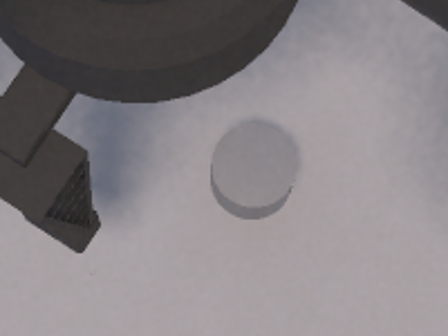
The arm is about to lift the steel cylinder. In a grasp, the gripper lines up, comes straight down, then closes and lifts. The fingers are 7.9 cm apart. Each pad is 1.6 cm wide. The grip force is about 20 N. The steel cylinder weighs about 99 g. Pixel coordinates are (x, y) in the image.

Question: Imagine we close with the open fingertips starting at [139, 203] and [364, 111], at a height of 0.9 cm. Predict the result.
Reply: It's held firmly, and lifts cleanly.
